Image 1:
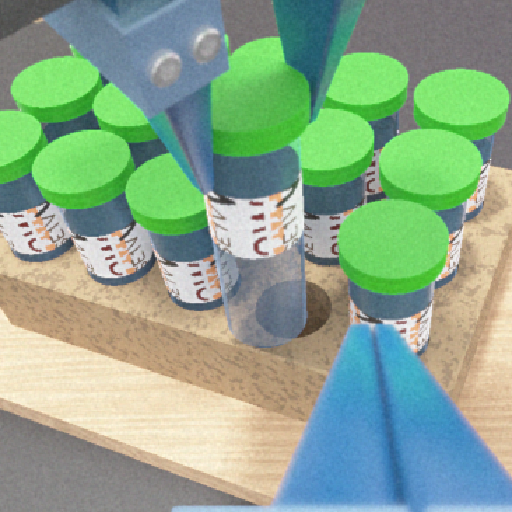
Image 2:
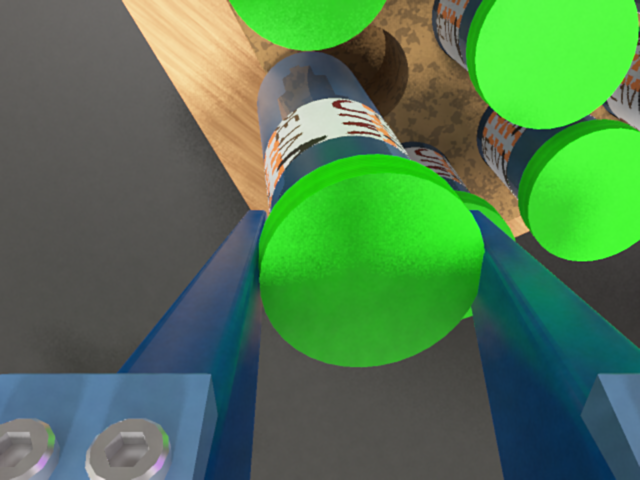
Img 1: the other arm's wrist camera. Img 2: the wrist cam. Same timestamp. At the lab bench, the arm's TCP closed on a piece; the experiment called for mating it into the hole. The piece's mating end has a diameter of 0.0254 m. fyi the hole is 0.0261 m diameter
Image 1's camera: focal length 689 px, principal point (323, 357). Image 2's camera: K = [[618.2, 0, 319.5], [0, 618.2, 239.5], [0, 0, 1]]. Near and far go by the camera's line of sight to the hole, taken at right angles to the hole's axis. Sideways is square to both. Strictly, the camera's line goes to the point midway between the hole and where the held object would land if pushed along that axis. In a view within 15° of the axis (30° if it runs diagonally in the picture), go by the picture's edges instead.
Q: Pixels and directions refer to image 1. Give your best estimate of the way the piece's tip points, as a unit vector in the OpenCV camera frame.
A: [0.01, 0.60, 0.80]

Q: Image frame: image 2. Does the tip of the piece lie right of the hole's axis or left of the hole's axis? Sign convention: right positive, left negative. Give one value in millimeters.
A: -13.8

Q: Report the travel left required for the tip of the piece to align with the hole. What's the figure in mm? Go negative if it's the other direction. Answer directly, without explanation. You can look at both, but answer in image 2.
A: -13.8

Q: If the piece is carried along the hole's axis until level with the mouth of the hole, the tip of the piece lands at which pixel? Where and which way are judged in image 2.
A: (306, 93)

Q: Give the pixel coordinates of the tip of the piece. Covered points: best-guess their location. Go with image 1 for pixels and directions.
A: (267, 318)

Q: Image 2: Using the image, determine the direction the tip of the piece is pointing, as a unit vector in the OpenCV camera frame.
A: [-0.12, -0.49, 0.86]

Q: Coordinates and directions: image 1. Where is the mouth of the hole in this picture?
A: (293, 308)

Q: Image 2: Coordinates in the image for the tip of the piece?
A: (309, 103)

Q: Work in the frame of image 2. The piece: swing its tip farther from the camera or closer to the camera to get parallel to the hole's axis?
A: farther

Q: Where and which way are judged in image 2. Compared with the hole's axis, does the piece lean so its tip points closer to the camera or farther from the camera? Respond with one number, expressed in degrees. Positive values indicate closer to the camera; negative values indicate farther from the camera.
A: +2

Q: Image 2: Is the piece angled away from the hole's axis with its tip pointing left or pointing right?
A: left

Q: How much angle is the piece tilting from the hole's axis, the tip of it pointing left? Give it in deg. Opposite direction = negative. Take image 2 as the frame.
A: +2

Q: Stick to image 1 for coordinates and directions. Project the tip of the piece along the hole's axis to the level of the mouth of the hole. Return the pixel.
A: (270, 336)

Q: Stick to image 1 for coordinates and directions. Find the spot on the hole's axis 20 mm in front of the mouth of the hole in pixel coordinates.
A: (287, 267)

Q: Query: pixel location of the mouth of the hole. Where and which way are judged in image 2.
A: (358, 76)

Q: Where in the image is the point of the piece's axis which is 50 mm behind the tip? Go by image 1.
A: (253, 193)

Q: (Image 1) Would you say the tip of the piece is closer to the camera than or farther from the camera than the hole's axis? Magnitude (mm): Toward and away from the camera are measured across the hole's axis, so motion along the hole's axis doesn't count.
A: closer, 10.5 mm

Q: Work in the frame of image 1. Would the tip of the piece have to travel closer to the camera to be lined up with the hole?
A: no

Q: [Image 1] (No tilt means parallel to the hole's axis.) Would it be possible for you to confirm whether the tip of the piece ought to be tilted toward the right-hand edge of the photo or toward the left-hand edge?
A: It ought to be tilted toward the right-hand edge.
